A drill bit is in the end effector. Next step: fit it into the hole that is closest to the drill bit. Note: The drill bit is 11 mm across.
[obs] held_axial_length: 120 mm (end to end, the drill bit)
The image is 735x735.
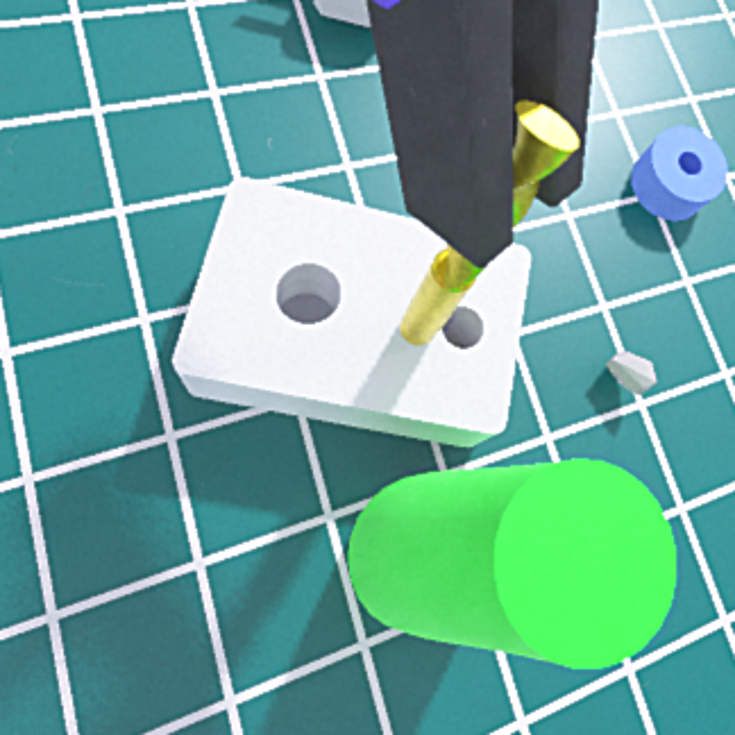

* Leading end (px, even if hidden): (417, 327)
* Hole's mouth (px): (463, 327)
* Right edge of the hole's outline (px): (484, 329)
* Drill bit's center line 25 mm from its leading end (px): (433, 303)
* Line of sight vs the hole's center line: 18.9°
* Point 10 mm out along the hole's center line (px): (470, 318)
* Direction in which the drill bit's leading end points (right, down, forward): [-0.28, 0.35, 0.90]
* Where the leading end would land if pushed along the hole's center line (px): (416, 329)
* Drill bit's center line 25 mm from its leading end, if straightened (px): (433, 303)
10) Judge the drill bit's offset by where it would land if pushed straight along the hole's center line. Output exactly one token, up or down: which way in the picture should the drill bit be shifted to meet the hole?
up
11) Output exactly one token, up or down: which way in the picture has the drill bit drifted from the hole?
down
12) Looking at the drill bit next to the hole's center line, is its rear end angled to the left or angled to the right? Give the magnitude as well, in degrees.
Right, 0.1°
